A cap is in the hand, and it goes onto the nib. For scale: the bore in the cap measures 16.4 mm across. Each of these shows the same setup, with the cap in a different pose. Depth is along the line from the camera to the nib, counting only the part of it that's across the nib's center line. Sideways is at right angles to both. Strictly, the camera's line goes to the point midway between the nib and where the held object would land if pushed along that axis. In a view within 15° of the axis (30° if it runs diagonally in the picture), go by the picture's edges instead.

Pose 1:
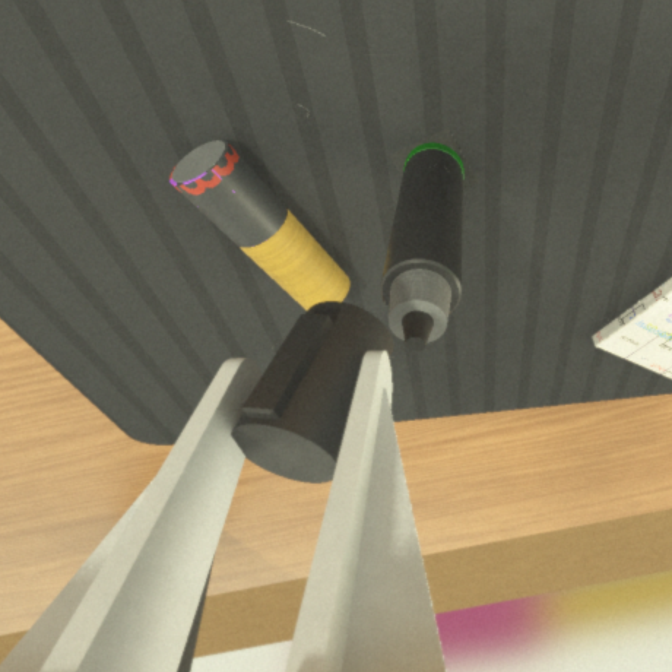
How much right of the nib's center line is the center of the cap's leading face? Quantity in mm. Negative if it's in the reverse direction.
-14.2
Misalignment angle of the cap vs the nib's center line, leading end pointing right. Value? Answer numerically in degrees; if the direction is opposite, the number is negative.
12
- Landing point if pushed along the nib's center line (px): (353, 318)

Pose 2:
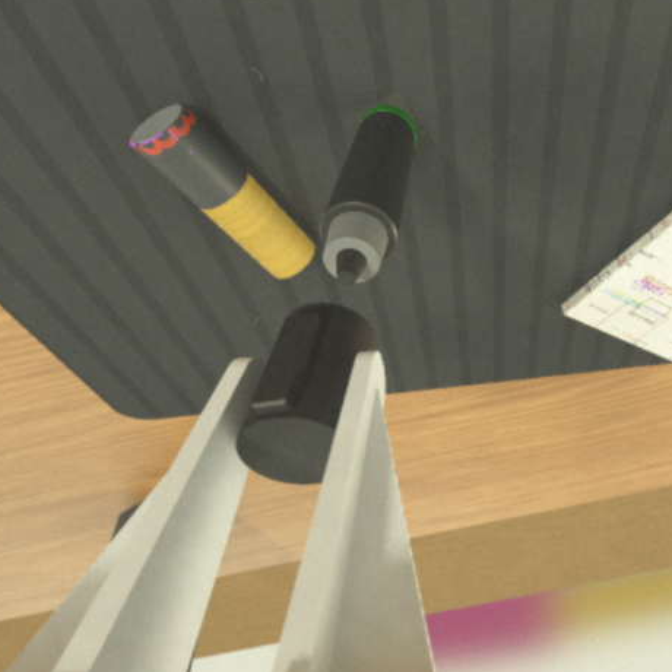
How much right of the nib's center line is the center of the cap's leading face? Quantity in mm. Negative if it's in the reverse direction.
0.0
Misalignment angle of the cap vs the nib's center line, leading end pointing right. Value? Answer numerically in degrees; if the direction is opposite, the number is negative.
0
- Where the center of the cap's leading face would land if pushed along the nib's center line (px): (346, 278)

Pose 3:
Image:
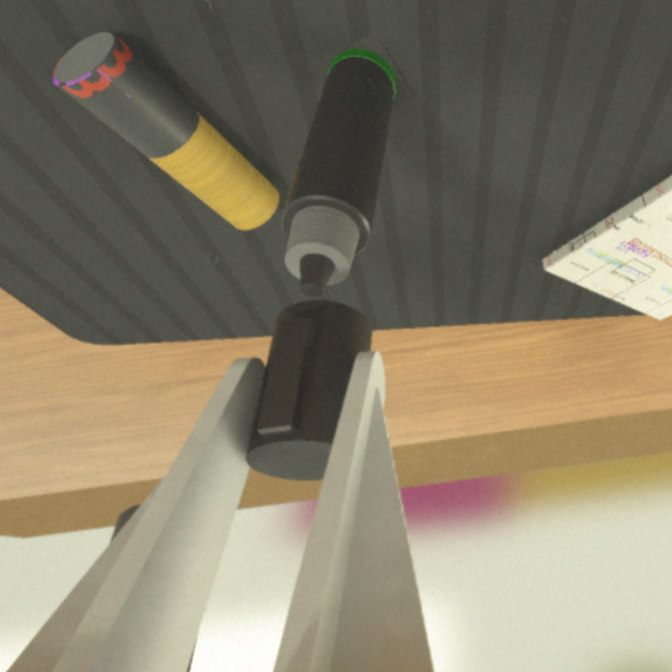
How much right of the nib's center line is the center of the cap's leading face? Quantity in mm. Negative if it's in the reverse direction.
4.4
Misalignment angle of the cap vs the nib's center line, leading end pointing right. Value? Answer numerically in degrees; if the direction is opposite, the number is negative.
-3
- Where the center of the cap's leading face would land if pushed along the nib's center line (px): (331, 295)

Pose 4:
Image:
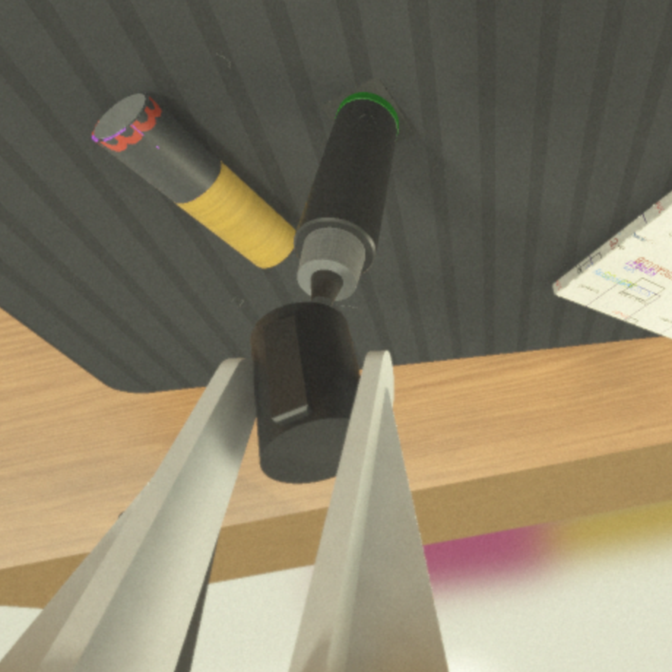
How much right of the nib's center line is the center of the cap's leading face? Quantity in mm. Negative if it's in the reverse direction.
-2.3
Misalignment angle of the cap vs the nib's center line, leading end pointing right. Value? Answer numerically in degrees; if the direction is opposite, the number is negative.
-17
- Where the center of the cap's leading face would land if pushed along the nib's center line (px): (313, 290)

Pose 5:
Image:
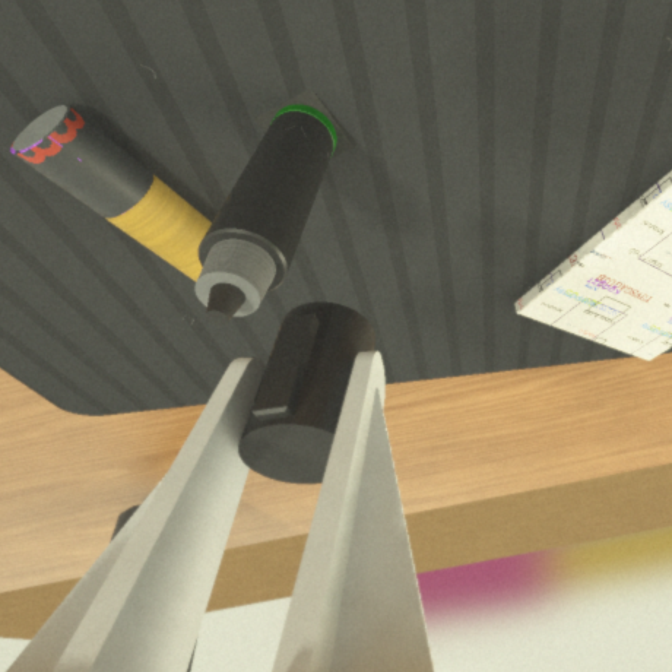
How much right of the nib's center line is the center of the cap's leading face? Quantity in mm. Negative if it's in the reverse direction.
22.0
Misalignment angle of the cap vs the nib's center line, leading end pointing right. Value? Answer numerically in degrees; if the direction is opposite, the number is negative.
0
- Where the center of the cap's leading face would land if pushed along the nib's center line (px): (334, 310)

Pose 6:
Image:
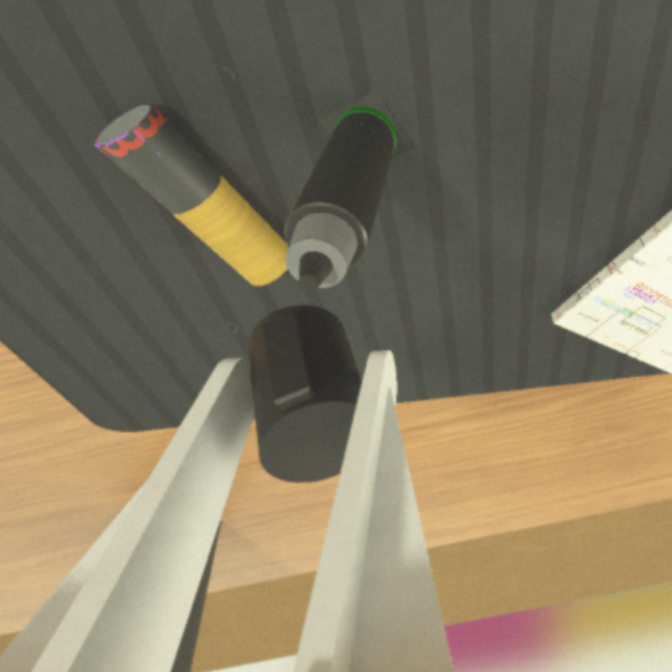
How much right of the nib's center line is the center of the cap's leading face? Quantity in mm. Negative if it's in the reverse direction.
2.3
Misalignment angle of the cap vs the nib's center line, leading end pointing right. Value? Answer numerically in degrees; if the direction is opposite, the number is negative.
-18
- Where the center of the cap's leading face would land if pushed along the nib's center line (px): (314, 298)

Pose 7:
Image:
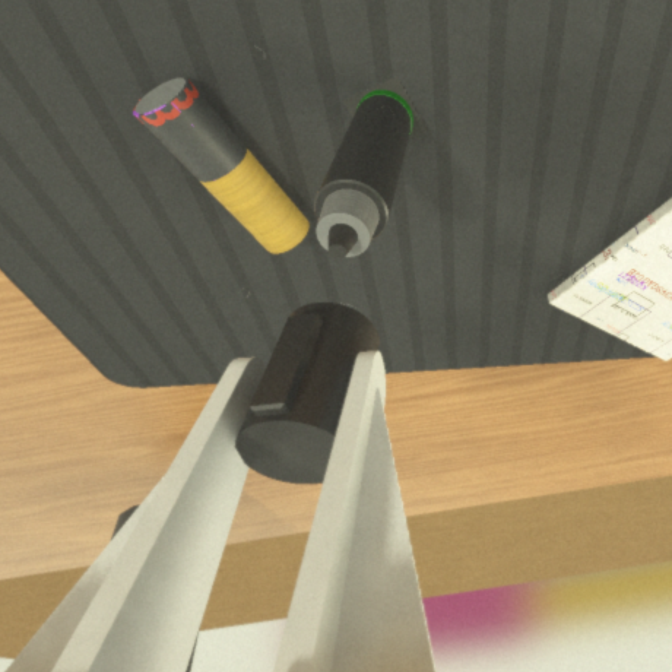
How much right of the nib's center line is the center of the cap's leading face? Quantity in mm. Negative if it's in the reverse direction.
4.9
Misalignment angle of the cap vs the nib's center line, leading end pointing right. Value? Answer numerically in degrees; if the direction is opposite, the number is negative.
1
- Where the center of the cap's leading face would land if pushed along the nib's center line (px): (358, 252)

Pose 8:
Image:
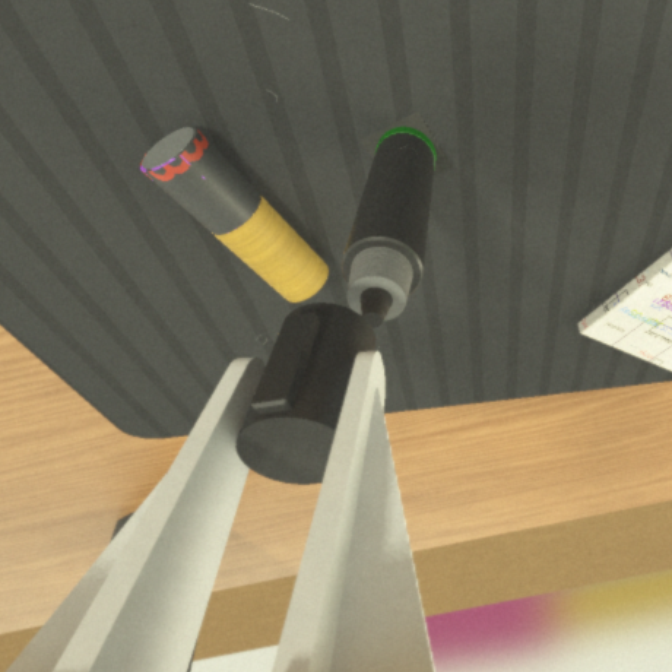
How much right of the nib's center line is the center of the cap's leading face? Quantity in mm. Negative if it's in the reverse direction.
-7.9
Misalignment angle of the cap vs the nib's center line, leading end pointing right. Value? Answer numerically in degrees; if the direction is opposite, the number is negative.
0
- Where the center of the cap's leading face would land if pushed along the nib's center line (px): (337, 310)
